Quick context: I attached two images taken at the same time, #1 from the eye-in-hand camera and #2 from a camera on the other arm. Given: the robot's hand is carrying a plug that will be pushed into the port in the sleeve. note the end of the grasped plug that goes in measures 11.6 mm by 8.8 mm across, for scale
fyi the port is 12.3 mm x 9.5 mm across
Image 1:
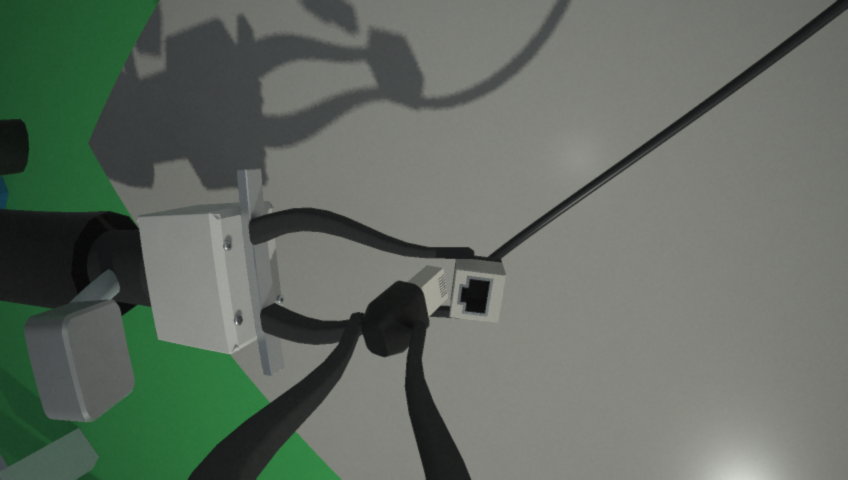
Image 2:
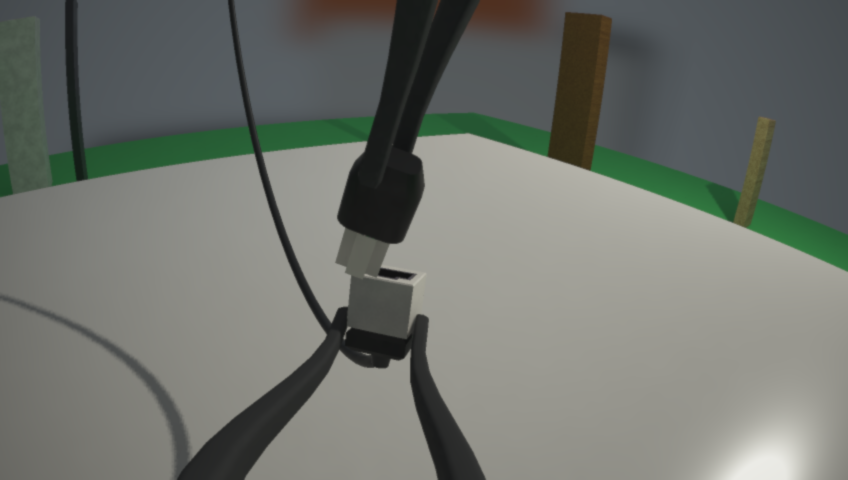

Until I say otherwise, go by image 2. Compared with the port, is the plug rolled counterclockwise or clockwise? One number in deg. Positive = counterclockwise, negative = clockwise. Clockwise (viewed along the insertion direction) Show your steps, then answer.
Across its leading end, its midline runs from (338, 255) to (379, 269)
Matched to the port, that would run from (339, 252) to (377, 272)
So it's rolled about 11° counterclockwise
Answer: +11

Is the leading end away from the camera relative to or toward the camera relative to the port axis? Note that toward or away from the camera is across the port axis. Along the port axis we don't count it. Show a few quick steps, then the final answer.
Image 2: leading end at (358, 262), port at (390, 273)
Image 1: leading end at (437, 281), port at (477, 296)
Let g be the gap along the axis, d the offset away from image 2's camera, and s the offset to the right in image 2
s ≈ -9.3 mm
In image 2 it looks 1.7 mm out along the axis: 0.97 g + 0.24 d + 0.01 s = 1.7
In image 1 it looks -12.8 mm across the axis (right is positive): 1.0 d + 0.06 s = -12.8
Solving: g = 4.9 mm, d = -12.2 mm
Answer: Toward

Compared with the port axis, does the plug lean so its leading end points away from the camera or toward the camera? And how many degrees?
33° away

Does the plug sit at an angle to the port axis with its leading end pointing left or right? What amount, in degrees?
10° left

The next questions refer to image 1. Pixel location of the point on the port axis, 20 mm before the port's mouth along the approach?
(479, 317)

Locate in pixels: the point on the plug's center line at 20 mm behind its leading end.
(403, 312)

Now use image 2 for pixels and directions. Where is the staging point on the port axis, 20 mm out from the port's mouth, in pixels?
(398, 205)

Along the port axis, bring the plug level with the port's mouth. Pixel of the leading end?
(356, 280)

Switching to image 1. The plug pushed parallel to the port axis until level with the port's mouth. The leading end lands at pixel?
(438, 276)
